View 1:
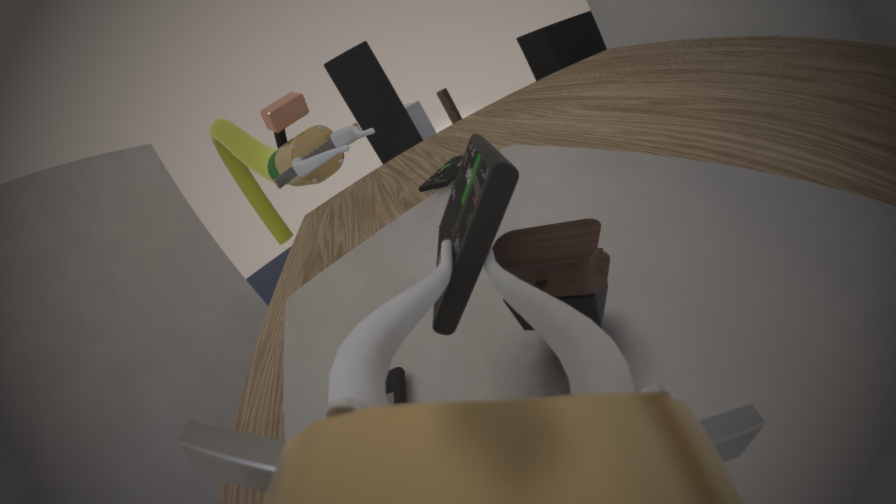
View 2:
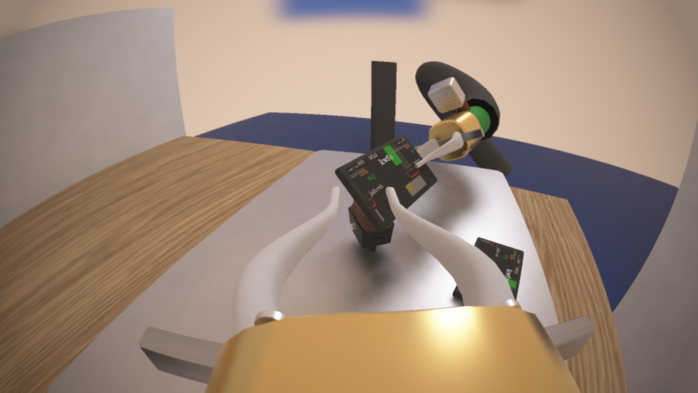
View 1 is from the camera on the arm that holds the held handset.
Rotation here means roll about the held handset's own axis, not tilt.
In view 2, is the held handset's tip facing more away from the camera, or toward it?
Toward
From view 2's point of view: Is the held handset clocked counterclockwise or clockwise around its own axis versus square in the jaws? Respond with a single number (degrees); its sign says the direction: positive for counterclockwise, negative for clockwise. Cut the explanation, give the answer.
18.5
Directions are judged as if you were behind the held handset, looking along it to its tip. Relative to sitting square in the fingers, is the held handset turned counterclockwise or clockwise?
Clockwise
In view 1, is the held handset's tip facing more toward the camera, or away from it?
Away
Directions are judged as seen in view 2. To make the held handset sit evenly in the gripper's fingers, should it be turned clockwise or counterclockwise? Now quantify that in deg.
18.5° clockwise
